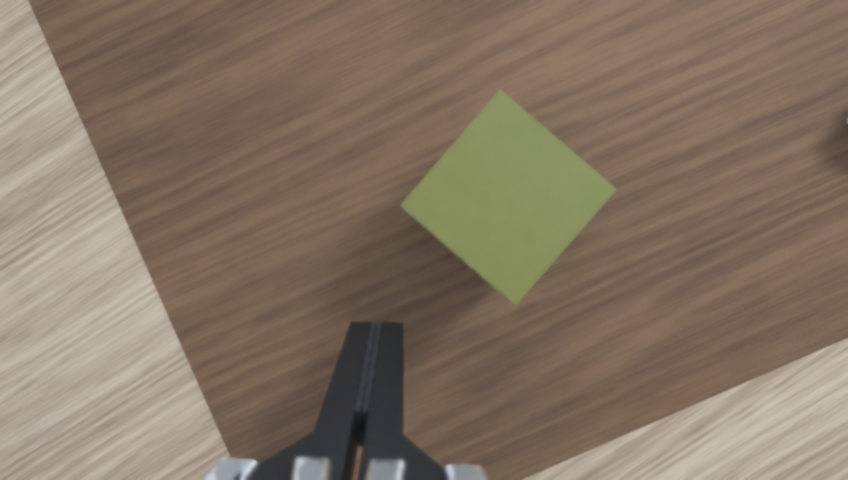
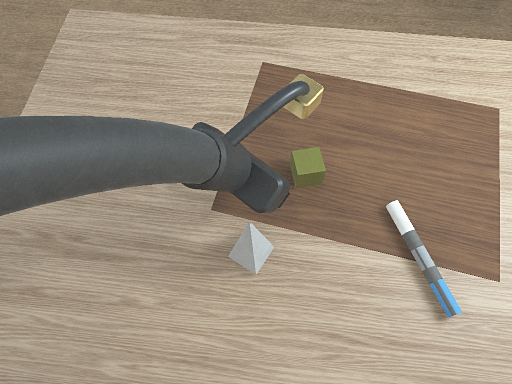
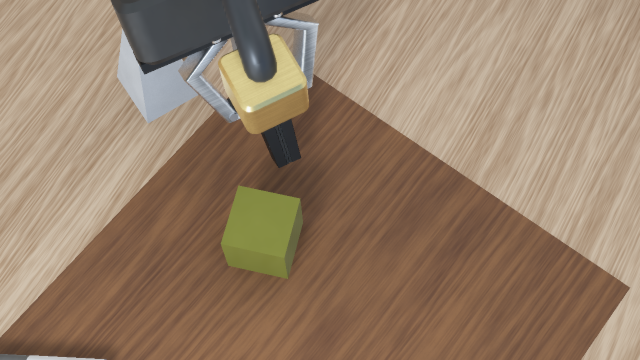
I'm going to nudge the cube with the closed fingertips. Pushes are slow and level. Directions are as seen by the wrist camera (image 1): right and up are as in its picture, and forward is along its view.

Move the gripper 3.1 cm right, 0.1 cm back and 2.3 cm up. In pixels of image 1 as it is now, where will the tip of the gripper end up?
[490, 255]

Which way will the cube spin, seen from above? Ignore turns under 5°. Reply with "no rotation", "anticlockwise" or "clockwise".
anticlockwise

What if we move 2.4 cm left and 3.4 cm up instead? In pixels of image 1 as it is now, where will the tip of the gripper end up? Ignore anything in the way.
[291, 217]

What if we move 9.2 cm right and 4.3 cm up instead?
[708, 186]
